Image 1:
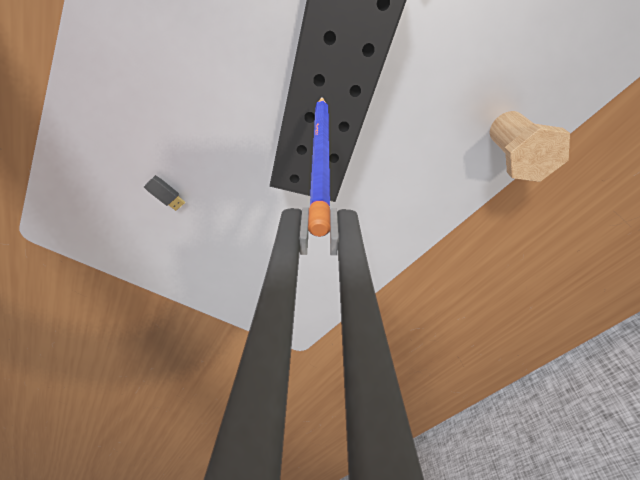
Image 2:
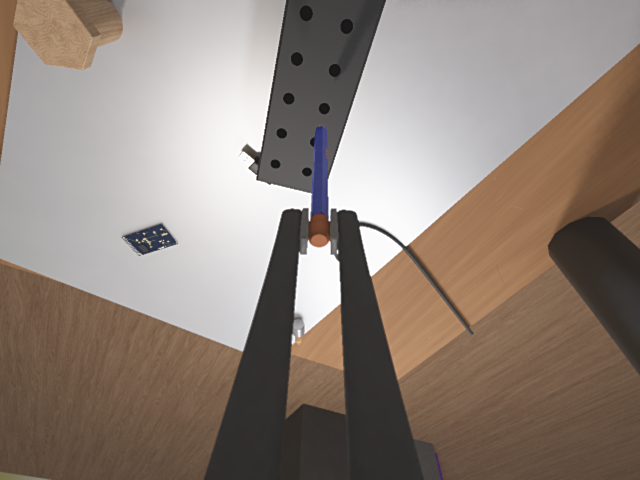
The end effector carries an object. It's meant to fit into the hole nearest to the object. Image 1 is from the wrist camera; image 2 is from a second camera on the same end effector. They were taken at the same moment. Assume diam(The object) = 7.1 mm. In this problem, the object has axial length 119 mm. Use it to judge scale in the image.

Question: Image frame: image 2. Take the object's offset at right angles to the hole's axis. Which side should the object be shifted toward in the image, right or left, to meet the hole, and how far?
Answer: Right, 2.0 mm
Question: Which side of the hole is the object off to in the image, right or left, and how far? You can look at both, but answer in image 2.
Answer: Left, 2.0 mm
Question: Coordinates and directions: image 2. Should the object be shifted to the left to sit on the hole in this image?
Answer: No
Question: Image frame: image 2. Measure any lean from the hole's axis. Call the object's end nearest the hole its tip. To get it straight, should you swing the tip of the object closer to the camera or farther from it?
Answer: closer
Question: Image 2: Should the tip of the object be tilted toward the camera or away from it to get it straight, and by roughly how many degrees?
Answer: Toward the camera, 3°
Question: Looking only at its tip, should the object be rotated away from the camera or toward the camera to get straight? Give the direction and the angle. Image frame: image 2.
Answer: Toward the camera, 3°
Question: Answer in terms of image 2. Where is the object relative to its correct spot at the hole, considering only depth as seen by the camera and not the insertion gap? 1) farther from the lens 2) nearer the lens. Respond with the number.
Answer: 2
